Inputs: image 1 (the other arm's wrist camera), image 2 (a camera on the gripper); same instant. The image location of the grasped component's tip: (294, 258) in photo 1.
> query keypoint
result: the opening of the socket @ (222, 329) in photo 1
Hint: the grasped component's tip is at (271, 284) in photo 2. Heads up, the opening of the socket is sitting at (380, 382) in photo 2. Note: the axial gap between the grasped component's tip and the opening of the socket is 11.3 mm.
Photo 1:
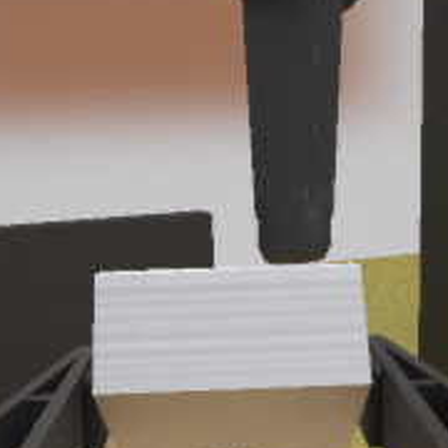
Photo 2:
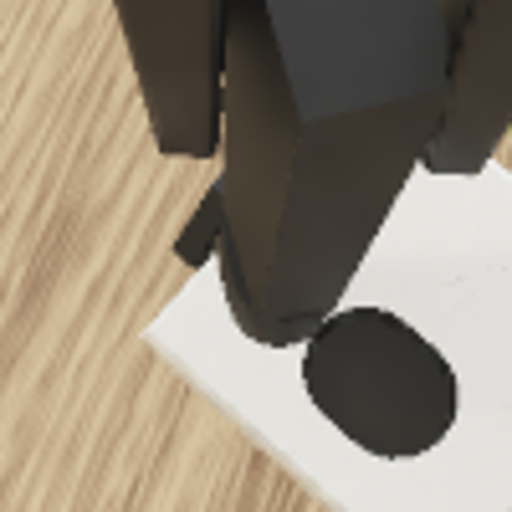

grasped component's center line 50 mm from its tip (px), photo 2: (328, 45)
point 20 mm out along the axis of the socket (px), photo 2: (387, 358)
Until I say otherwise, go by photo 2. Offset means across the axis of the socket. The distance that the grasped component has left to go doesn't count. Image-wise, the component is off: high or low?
High
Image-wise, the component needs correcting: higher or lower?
Lower
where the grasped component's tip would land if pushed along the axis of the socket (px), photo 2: (273, 302)
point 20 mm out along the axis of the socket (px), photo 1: (217, 205)
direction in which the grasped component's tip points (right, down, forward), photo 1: [0.00, 0.97, -0.22]
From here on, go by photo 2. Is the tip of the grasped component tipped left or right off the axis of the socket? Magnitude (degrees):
left, 5°
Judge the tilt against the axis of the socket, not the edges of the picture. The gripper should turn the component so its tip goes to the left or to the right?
So the tip goes to the right.
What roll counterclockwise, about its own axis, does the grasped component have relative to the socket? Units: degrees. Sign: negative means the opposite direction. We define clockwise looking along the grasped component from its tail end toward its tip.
-33
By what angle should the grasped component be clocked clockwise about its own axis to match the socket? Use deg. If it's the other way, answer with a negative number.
-33
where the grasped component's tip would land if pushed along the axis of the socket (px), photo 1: (299, 329)
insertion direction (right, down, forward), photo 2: [0.04, 0.18, 0.98]
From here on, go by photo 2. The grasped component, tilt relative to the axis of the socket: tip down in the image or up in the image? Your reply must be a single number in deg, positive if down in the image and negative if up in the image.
9
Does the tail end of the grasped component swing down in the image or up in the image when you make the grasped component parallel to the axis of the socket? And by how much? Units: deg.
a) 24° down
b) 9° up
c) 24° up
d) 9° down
d
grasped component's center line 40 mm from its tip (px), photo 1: (292, 9)
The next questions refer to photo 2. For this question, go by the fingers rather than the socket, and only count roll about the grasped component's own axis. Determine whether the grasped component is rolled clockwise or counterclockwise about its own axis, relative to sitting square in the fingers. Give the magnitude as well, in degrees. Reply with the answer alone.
counterclockwise, 19°
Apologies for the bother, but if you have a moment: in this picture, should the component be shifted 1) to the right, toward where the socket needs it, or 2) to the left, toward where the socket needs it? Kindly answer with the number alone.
1
